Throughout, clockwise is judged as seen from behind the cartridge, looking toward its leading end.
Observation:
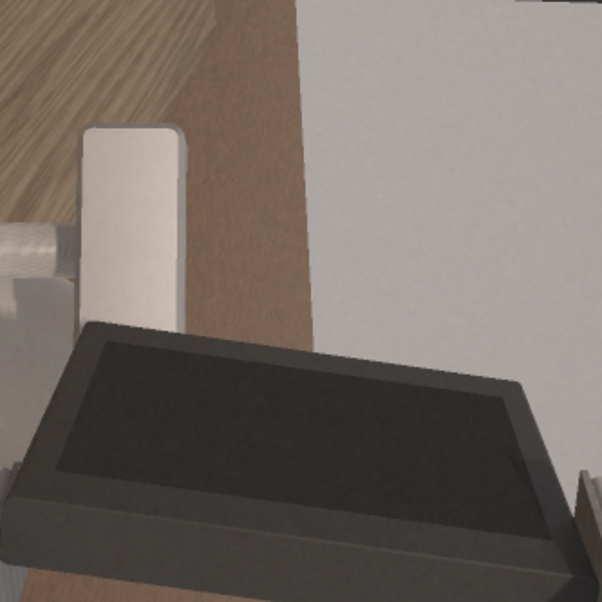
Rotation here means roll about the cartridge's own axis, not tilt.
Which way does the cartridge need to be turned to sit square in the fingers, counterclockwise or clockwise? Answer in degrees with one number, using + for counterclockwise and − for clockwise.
8.0
